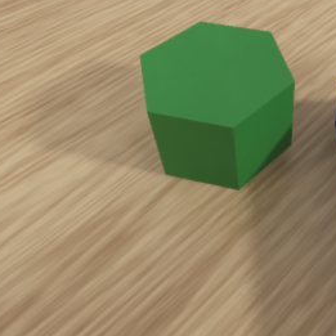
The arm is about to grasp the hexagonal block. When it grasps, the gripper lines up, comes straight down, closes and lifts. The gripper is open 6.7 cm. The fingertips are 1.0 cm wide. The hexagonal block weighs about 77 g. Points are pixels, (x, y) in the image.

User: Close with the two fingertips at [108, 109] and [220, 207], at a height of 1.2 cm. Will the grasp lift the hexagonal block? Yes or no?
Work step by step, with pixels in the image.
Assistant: Way in: clear.
The fingers overlap it by 2.5 cm from their tips.
They meet a corner or a slope.
That's too steep for friction to hold.
Answer: No
